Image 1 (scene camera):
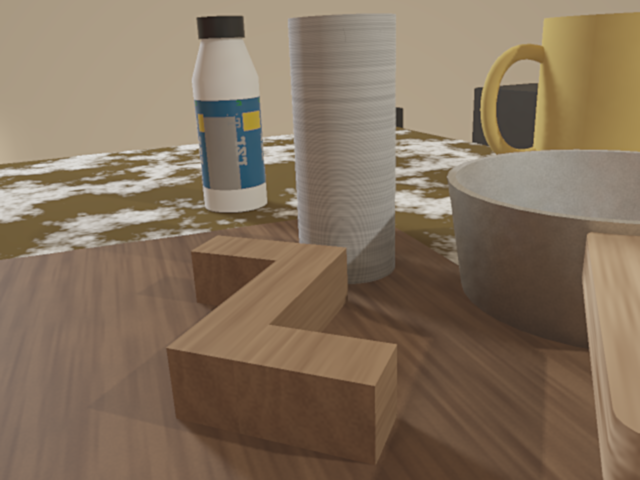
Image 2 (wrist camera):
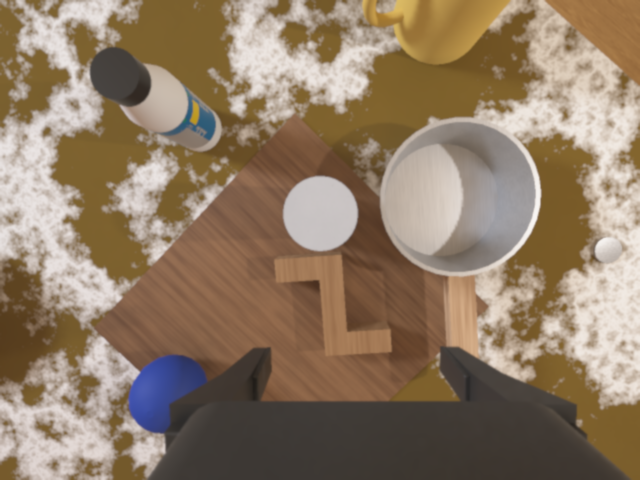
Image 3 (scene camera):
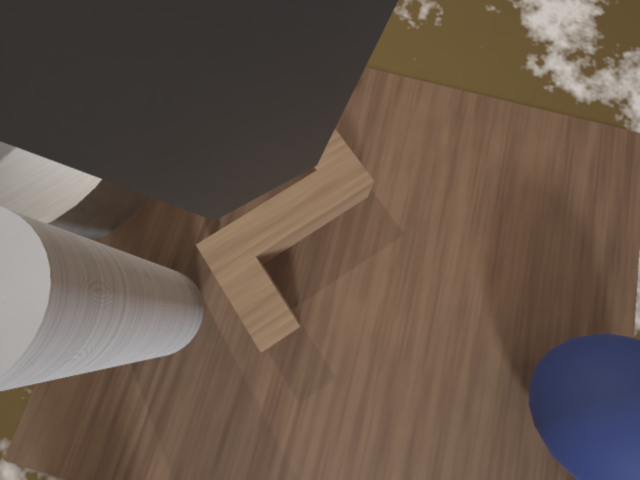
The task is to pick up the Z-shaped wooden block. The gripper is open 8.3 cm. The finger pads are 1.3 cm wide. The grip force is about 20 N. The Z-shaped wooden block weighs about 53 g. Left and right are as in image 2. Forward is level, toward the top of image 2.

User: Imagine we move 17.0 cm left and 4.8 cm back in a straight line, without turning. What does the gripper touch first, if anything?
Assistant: Nothing
